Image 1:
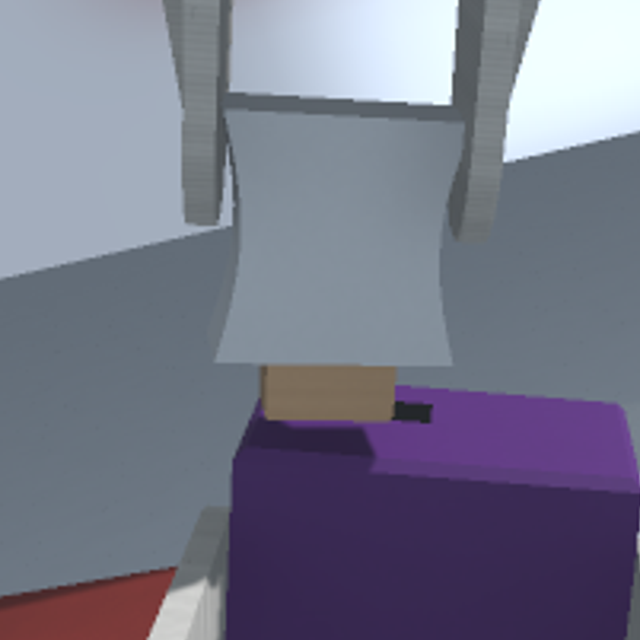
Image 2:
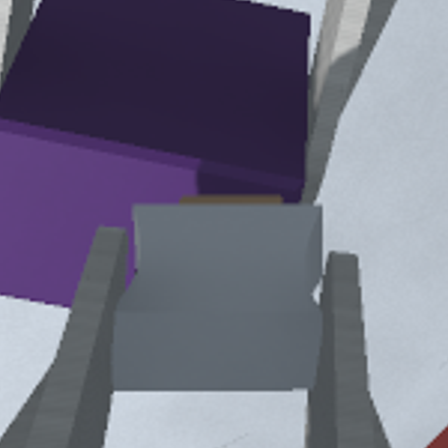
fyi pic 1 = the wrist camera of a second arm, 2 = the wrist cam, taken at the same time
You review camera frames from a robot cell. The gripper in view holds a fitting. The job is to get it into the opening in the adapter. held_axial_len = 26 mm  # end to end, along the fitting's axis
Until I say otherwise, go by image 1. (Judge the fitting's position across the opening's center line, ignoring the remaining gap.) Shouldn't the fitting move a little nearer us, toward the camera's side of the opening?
No

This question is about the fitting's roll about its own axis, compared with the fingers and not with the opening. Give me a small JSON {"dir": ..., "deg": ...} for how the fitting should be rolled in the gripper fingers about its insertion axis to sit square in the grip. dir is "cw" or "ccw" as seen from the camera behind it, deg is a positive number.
{"dir": "cw", "deg": 7.3}

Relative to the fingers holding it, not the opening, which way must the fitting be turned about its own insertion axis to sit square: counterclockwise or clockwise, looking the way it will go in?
Clockwise

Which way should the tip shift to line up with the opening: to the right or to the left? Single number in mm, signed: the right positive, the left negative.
3.9

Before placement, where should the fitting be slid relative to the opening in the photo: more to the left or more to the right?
It should be slid more to the right.

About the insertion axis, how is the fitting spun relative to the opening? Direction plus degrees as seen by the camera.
CCW 13.0°

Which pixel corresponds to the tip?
[325, 411]

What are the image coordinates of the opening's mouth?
[370, 408]

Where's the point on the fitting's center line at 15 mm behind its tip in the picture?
[335, 237]

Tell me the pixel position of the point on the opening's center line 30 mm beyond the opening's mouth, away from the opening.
[393, 73]

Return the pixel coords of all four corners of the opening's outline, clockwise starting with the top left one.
[312, 394], [432, 404], [430, 423], [305, 413]

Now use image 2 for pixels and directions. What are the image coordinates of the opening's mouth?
[187, 269]

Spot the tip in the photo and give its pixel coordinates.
[232, 215]

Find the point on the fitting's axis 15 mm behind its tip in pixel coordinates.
[223, 290]

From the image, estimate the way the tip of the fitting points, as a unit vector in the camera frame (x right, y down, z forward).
[-0.01, -0.44, 0.90]

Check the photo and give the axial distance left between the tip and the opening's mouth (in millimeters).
2.6

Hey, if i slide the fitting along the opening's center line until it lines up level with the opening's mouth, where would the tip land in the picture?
[233, 203]

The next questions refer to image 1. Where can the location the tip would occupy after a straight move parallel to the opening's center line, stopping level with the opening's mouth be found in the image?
[323, 440]
